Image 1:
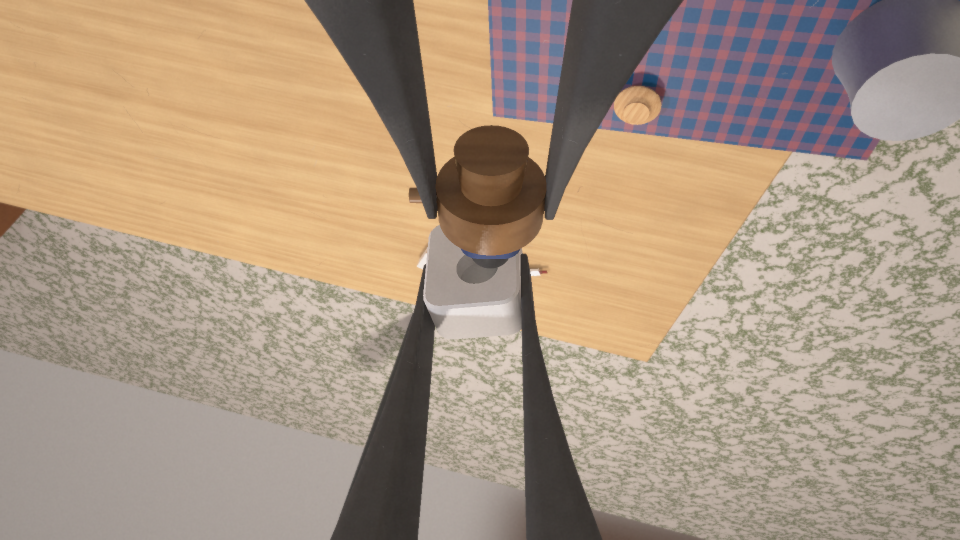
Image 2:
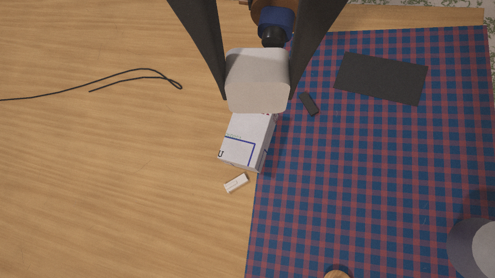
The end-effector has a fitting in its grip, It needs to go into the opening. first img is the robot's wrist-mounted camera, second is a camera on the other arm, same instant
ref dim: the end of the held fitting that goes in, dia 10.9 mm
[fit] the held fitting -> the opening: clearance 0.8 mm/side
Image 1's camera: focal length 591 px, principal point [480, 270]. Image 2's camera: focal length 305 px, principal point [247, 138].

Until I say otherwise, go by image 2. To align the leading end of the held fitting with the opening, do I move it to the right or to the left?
Left
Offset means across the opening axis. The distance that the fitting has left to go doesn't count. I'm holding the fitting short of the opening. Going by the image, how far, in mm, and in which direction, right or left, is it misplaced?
5 mm, right
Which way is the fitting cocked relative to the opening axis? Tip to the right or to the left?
Left
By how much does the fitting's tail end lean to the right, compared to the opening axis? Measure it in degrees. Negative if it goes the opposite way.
+10
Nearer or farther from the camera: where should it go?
farther
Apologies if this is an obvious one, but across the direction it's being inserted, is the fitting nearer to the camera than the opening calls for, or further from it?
nearer
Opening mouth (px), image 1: [477, 266]
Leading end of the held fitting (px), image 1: [490, 253]
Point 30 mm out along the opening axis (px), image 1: [455, 193]
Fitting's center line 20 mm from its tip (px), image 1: [490, 202]
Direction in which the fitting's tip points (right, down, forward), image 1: [0.01, 0.61, 0.79]
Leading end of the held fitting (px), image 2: [272, 44]
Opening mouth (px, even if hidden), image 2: [261, 63]
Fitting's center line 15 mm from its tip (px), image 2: [277, 17]
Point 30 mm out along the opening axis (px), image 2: [261, 10]
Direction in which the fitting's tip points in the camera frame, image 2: [-0.18, 0.94, -0.29]
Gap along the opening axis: 9 mm
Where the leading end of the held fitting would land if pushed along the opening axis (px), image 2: [272, 60]
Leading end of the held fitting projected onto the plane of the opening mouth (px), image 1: [495, 272]
